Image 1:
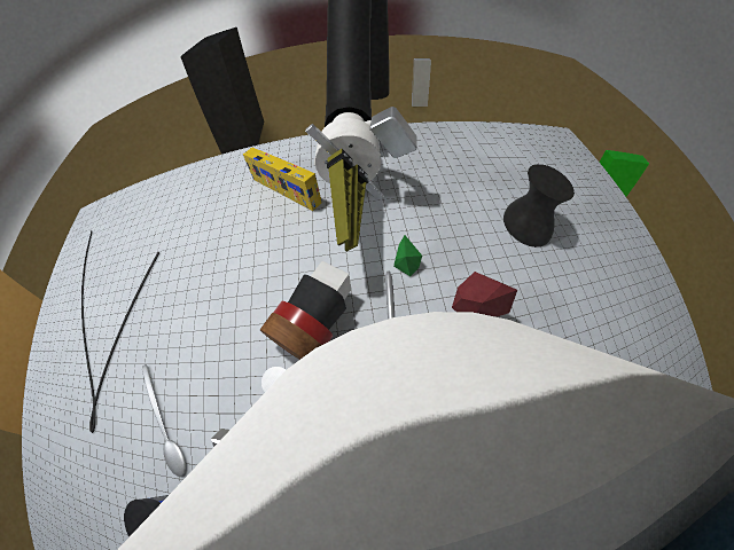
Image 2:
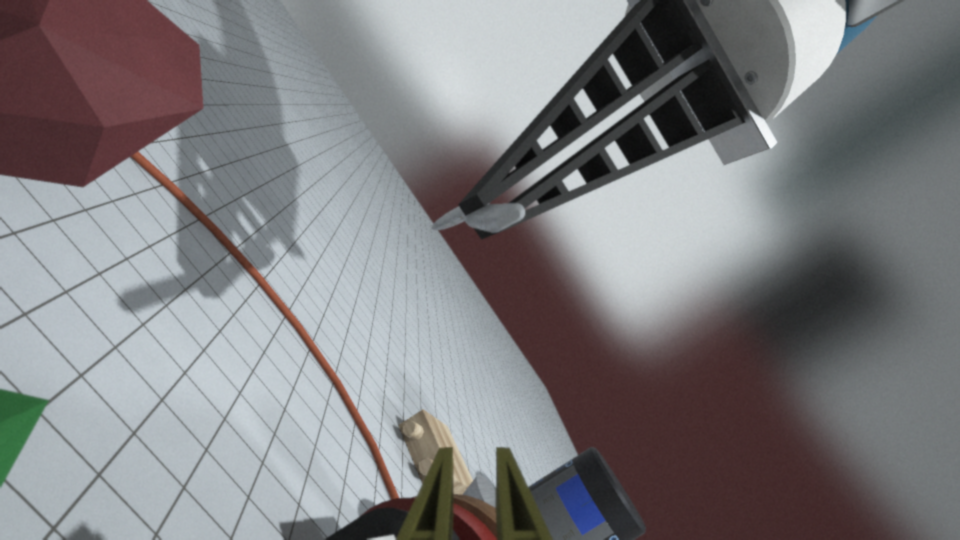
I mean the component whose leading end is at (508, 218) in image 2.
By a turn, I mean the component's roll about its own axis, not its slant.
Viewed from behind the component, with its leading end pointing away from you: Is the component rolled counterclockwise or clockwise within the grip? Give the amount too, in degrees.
Counterclockwise, 7°

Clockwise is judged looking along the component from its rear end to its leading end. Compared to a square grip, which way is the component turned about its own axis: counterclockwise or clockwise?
Counterclockwise

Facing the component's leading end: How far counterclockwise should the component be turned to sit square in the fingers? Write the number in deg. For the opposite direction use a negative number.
7

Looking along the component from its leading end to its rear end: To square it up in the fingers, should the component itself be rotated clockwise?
No
